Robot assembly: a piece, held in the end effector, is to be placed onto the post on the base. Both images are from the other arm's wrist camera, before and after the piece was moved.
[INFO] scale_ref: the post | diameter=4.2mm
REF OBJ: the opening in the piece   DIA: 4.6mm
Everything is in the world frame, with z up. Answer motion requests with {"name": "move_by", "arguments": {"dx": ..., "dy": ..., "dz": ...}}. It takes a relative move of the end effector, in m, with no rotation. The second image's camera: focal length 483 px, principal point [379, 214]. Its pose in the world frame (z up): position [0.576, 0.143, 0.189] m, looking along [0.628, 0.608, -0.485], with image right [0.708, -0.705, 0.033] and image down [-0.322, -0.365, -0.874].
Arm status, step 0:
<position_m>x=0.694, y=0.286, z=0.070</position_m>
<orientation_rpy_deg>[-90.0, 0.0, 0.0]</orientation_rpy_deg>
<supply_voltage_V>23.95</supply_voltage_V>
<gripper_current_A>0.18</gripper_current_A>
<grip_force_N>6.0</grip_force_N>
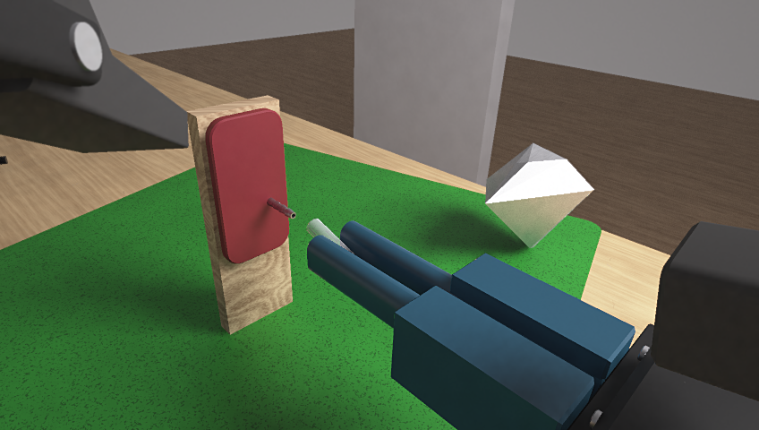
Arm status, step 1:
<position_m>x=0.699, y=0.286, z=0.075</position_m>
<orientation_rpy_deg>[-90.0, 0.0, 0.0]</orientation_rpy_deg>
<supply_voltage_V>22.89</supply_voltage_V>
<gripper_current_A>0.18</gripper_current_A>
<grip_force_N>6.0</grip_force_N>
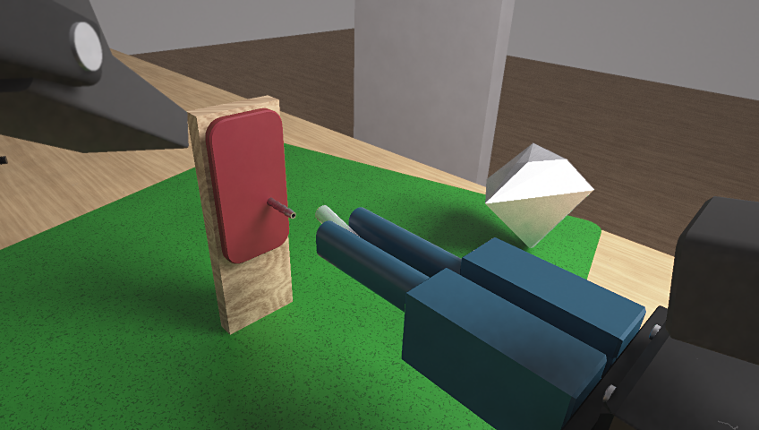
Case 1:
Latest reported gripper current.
0.18 A
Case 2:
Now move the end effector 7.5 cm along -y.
{"name": "move_by", "arguments": {"dx": 0.000, "dy": -0.075, "dz": 0.000}}
